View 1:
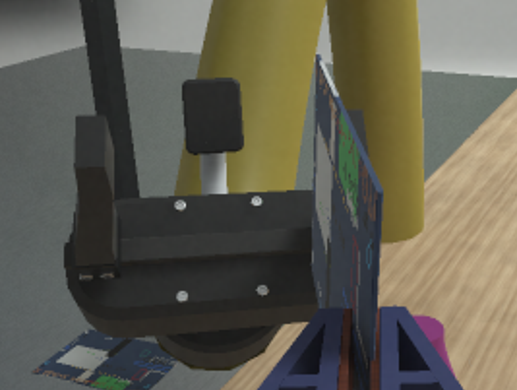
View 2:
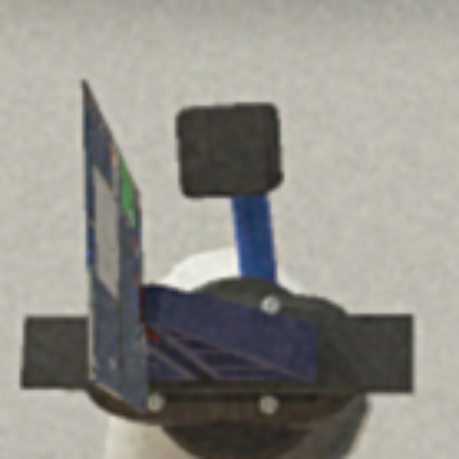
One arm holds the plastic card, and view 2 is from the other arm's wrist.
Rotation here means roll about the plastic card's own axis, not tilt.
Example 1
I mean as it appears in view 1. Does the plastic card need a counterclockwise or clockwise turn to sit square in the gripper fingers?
counterclockwise
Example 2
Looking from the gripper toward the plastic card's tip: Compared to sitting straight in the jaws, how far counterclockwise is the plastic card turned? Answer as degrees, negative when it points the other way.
-4
